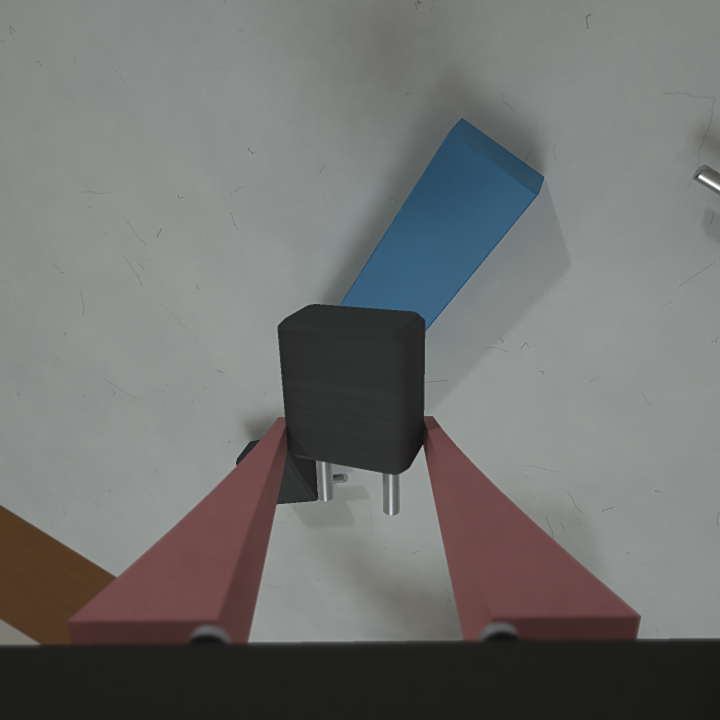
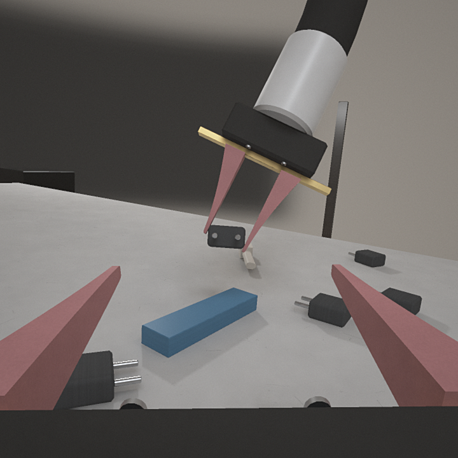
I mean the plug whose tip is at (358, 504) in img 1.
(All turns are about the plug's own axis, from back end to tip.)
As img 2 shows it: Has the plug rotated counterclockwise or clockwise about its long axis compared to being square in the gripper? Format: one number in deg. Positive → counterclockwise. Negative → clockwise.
22.0
